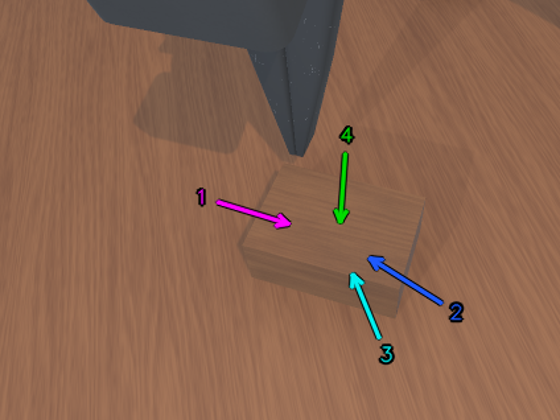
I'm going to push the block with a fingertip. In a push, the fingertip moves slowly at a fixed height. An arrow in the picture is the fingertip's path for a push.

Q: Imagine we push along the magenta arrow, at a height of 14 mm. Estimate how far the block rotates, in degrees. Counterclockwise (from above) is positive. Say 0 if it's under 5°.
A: 0
